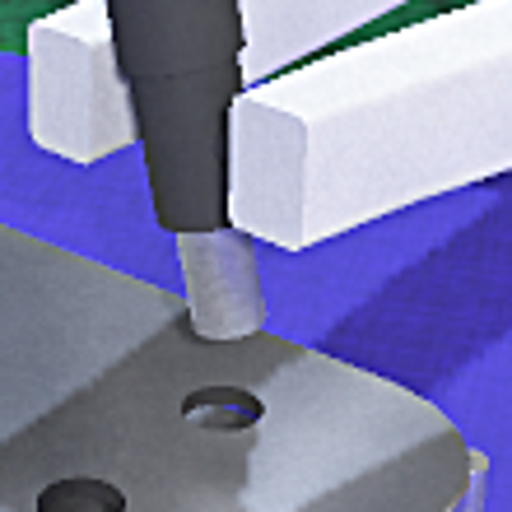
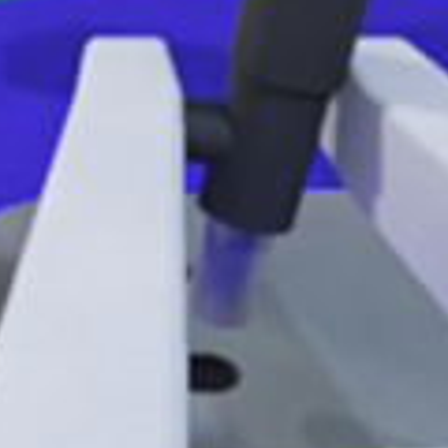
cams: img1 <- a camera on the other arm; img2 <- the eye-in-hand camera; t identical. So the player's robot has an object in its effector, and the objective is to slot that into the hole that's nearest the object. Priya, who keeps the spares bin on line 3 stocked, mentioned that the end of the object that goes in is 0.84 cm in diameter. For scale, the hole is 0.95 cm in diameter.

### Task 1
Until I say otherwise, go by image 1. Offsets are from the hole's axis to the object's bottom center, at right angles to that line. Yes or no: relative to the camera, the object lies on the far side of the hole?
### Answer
Yes
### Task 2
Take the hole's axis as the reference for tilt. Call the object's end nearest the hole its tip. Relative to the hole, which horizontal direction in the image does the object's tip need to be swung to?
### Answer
Left
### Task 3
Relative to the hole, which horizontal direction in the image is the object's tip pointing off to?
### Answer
Right
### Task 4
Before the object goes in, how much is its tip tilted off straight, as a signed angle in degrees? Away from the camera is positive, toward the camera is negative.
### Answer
-5°
